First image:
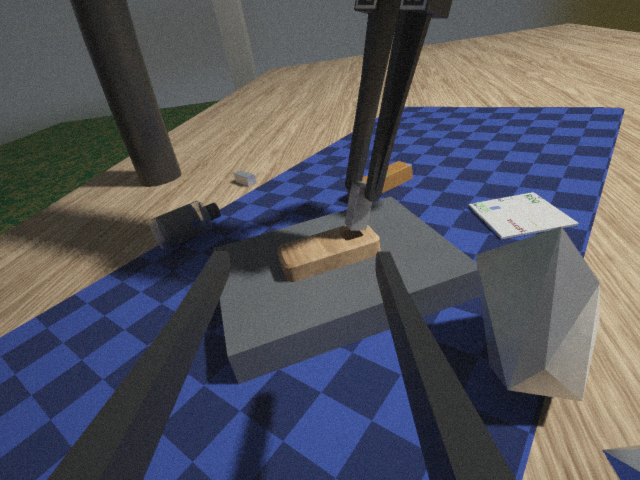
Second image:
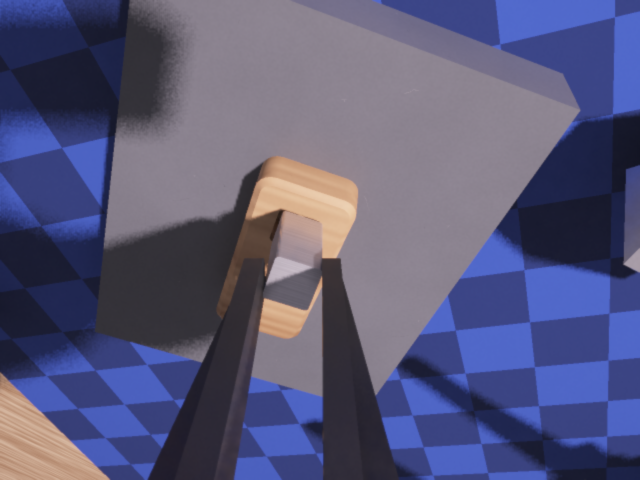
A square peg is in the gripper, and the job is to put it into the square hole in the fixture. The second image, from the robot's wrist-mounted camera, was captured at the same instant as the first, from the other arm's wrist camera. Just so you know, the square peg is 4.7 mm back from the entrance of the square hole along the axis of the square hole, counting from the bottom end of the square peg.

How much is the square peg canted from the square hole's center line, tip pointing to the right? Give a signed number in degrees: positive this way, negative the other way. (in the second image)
-3

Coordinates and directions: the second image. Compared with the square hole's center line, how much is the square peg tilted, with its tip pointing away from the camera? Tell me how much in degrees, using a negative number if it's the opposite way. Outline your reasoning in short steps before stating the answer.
If it were straight, the square peg would be seen about 41° from end-on
It's seen about 24° from end-on
Its back end leans 41 - 24 = 17° nearer to the camera, so its tip points further from the camera
Answer: 17

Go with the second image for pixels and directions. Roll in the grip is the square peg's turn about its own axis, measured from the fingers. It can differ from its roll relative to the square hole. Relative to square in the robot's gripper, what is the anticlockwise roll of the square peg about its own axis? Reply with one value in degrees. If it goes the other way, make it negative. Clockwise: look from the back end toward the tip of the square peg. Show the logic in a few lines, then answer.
Across its tip, its midline runs from (277, 228) to (316, 241)
Square in the fingers, that would run from (276, 234) to (317, 234)
So it's rolled about 20° clockwise
Answer: -20

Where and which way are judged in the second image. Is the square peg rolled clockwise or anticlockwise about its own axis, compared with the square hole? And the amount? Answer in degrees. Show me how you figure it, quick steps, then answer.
Across its tip, its midline runs from (277, 228) to (316, 241)
Matched to the square hole, that would run from (277, 228) to (316, 241)
So it's rolled about 0°
Answer: 0°

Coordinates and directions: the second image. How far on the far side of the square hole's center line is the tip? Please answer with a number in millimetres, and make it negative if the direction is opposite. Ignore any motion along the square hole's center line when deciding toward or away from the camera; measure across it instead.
-3.1

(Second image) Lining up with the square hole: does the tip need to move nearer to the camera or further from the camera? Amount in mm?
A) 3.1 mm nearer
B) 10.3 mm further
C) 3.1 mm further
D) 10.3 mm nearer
C

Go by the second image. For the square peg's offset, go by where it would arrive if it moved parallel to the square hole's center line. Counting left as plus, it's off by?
-0.6 mm
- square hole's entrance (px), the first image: (351, 233)
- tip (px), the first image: (355, 226)
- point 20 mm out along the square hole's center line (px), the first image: (347, 206)
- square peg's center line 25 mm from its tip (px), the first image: (362, 189)
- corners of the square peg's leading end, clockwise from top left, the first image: (344, 222), (359, 222), (366, 230), (350, 230)
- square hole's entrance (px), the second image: (295, 231)
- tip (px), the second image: (296, 234)
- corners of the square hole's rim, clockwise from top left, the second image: (280, 208), (323, 222), (309, 253), (268, 240)
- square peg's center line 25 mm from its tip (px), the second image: (292, 277)
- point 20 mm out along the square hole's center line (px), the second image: (284, 281)
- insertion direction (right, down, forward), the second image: [0.11, -0.65, 0.75]
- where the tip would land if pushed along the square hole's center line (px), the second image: (299, 224)
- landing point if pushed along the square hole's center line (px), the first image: (356, 232)
